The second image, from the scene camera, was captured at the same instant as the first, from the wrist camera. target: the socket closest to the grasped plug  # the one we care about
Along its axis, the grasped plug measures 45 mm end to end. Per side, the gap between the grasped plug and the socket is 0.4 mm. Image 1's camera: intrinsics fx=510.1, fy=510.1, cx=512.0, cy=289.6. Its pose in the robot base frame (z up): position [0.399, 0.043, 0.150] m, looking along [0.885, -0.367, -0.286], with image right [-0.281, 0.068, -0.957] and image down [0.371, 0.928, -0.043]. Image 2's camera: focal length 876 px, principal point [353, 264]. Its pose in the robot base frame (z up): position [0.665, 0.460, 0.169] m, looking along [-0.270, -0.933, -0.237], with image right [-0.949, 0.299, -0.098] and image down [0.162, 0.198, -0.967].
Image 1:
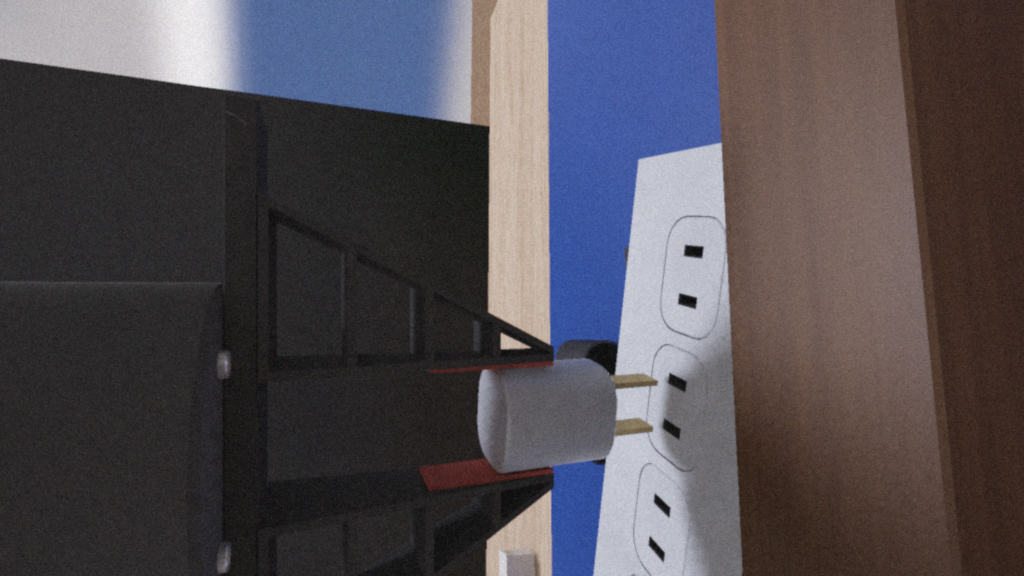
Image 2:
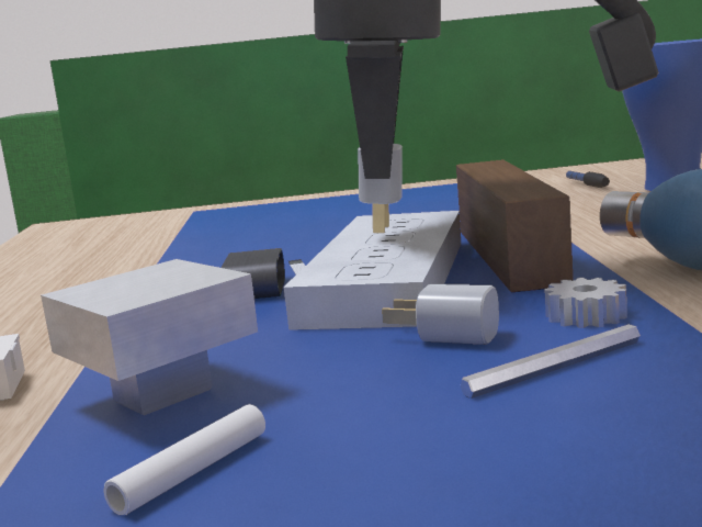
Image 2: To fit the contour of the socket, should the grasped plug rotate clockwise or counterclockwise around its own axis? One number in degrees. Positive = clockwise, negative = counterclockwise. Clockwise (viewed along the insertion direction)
0
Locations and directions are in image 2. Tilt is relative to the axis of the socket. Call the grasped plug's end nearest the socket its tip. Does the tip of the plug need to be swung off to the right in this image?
Yes.
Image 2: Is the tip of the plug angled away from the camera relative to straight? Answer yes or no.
yes
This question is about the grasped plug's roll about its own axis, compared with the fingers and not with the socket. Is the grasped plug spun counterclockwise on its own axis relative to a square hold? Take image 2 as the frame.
no
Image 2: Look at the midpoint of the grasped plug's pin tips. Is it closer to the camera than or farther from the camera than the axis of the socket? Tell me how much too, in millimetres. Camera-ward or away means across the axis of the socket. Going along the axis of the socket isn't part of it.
farther, 0.3 mm
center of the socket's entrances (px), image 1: [674, 405]
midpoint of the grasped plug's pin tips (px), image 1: [649, 402]
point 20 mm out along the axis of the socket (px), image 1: [605, 407]
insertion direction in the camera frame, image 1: [0.96, 0.04, 0.29]
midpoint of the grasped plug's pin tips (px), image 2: [381, 230]
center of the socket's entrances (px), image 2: [390, 237]
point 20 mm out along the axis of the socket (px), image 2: [387, 201]
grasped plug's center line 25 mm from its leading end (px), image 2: [380, 184]
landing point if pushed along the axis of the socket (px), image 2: [381, 238]
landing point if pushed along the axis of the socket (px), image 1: [664, 401]
